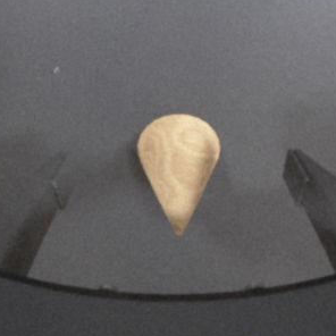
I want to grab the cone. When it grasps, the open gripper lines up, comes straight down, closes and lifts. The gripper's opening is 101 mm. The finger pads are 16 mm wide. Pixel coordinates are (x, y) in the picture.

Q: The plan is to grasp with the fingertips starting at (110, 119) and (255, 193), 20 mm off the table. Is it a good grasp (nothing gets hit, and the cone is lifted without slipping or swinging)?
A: Yes
